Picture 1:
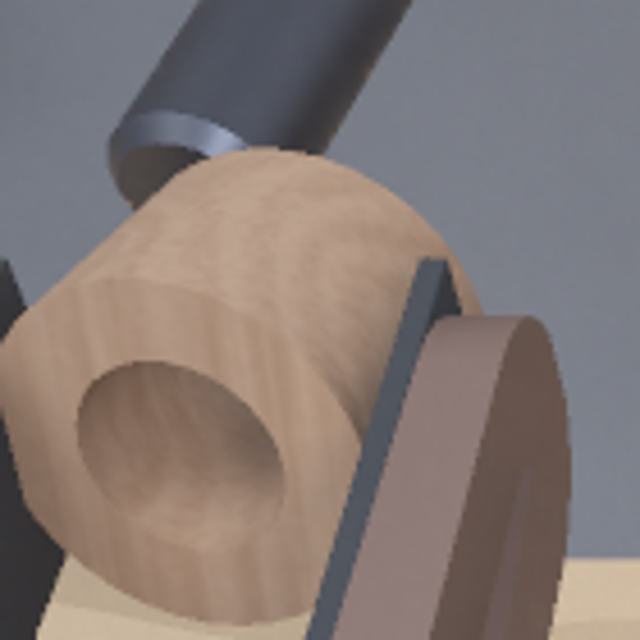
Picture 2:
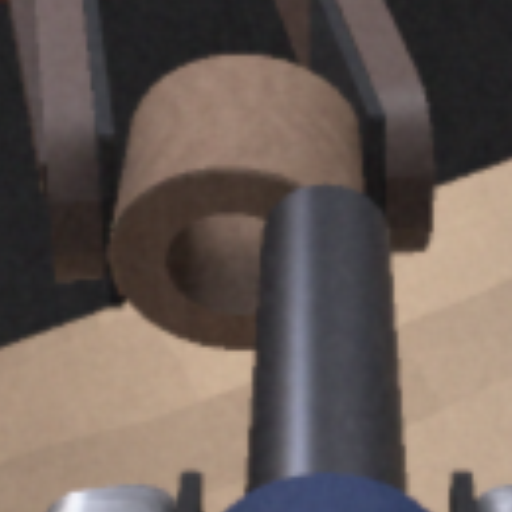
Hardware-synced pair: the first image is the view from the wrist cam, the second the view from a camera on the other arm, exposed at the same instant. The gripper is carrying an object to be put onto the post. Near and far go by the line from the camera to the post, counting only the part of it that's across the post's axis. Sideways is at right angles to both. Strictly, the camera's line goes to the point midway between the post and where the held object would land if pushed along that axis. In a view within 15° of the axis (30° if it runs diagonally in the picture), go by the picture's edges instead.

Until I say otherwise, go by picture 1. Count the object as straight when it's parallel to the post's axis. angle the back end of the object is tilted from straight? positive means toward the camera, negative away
+11°
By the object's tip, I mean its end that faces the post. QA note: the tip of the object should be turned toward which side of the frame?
Left
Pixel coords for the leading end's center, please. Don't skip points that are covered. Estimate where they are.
(314, 316)
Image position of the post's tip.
(188, 197)
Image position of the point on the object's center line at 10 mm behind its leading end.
(216, 419)
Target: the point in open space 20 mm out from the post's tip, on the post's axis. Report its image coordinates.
(6, 491)
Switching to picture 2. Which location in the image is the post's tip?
(325, 234)
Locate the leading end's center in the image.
(234, 265)
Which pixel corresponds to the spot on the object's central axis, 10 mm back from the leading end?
(243, 176)
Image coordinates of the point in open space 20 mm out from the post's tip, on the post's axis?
(325, 116)
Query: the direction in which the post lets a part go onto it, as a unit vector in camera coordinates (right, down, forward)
[0.00, 0.42, -0.91]
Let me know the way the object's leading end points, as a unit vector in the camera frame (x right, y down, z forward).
[-0.04, 0.63, -0.77]
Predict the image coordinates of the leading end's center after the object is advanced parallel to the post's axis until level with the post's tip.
(232, 286)
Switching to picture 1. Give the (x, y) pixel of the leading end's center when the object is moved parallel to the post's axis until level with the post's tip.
(337, 274)
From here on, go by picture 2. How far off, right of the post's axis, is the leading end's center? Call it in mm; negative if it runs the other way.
-6.5
